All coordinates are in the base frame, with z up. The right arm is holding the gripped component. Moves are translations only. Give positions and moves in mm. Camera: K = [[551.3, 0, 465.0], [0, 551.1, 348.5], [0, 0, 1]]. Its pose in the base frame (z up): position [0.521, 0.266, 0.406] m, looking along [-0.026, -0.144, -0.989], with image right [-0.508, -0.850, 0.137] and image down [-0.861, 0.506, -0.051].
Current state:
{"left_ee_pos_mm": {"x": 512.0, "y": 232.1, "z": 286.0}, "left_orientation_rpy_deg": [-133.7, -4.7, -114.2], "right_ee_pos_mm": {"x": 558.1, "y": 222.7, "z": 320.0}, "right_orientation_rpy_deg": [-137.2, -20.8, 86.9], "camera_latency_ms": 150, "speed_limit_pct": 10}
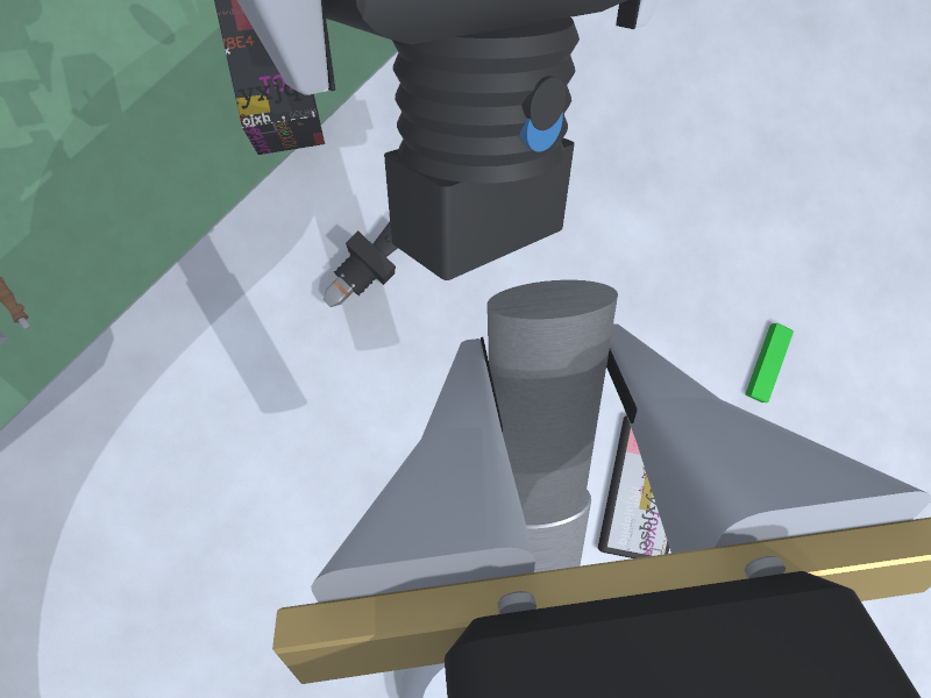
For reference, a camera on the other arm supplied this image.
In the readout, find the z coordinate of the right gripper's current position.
320.0 mm

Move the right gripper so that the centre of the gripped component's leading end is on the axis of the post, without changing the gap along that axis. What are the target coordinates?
{"x": 545.2, "y": 215.9, "z": 330.7}

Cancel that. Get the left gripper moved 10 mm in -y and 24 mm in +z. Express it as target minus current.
{"x": 0.0, "y": -10.0, "z": 24.0}
